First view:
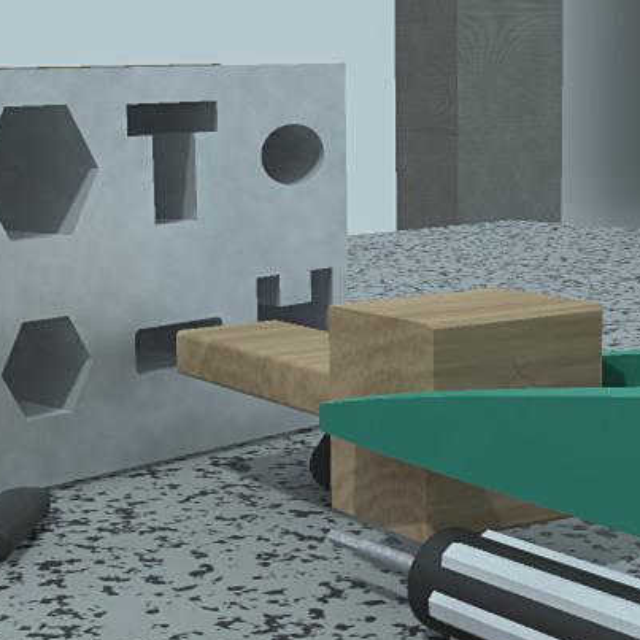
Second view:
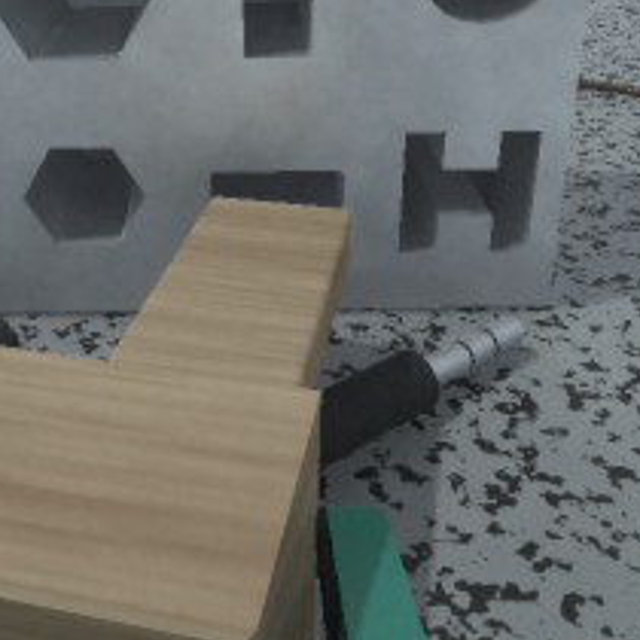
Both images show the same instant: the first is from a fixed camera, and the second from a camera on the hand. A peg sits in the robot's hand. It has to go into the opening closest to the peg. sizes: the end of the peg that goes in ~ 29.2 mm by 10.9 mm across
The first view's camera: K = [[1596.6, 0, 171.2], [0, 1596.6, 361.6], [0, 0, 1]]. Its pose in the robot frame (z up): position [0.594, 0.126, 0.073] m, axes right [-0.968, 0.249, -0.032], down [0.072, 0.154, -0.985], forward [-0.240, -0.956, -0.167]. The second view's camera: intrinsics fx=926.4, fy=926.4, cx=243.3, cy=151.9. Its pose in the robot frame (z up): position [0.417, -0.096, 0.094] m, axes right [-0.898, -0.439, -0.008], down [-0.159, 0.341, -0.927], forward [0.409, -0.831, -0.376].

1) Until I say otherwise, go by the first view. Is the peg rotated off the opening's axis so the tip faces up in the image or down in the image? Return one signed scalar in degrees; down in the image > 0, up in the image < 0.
-3
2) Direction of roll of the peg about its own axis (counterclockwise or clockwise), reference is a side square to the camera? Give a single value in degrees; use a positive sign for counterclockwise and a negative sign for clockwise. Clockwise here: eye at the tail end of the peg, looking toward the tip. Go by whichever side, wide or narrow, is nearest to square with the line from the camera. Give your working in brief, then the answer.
Across its tip, its midline runs from (228, 325) to (229, 368)
Square to the camera, that would run from (234, 325) to (223, 368)
So it's rolled about 19° counterclockwise
=> +19
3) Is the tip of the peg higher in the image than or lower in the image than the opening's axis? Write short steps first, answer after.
Tip at (229, 346), opening at (180, 345)
Gap along the axis ≈ 18.3 mm
Pushed straight in, it lands at (180, 339)
Its miss has a component of 5.5 px up in the image
Scale that way ≈ 3.9 px/mm
Offset = 5.5 / 3.9 = 1.4 mm
=> Higher
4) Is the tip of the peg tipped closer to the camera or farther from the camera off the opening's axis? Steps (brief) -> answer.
If it were straight, the peg would be seen about 44° from end-on
It's seen about 30° from end-on
Its tail end leans 44 - 30 = 14° closer to the camera, so its tip points farther from the camera
=> Farther
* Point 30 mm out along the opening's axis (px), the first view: (262, 357)
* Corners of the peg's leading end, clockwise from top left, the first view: (175, 330), (279, 319), (280, 362), (177, 374)
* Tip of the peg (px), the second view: (280, 227)
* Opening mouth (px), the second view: (276, 195)
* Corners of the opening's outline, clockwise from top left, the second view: (208, 172), (345, 170), (343, 218), (209, 220)
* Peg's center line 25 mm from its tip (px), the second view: (252, 289)
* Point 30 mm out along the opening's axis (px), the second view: (283, 261)
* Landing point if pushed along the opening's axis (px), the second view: (276, 189)
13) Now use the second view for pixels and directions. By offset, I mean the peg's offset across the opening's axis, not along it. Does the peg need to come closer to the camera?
No.
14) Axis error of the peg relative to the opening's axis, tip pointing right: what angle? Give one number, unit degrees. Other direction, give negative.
+14
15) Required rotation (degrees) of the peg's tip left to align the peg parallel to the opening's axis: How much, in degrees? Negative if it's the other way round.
+14
